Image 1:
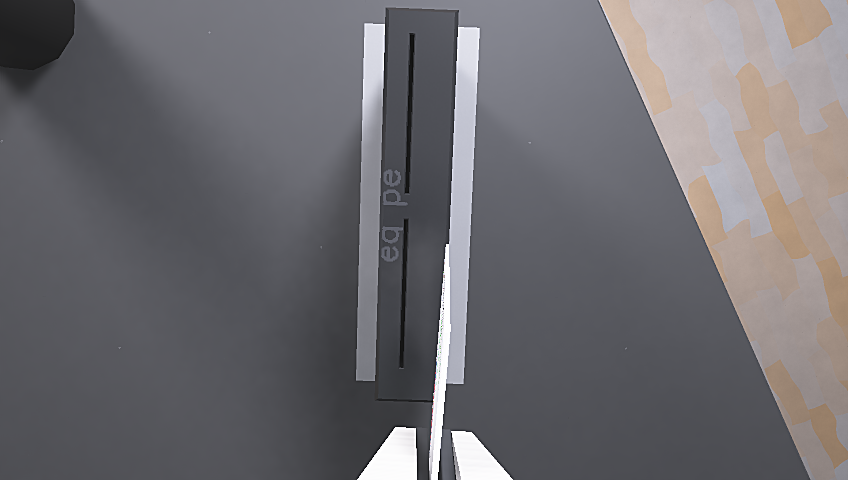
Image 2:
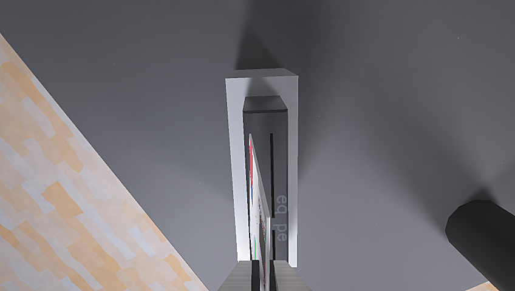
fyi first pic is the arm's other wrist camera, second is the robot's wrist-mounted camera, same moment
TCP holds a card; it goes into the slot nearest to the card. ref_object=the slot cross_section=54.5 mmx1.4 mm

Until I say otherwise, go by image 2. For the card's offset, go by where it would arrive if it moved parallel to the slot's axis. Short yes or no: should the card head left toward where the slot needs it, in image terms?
No

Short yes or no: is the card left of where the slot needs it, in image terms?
Yes

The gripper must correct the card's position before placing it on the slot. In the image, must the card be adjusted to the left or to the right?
To the right

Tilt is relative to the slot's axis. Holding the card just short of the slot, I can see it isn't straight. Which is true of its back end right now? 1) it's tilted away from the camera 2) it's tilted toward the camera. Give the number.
2

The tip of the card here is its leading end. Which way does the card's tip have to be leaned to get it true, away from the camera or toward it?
Toward

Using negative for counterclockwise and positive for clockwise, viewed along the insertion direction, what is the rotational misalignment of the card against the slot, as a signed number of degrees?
+2°

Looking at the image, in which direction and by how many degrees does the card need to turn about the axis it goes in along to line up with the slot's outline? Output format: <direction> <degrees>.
counterclockwise 2

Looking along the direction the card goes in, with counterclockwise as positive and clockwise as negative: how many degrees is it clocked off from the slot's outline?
-2°

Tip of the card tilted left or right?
Left

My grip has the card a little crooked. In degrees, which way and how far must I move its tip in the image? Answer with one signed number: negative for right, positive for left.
-3°

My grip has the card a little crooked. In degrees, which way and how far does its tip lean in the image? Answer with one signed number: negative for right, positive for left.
3°

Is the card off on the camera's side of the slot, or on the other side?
the camera's side

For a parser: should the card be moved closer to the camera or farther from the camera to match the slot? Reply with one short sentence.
It should be moved farther from the camera.
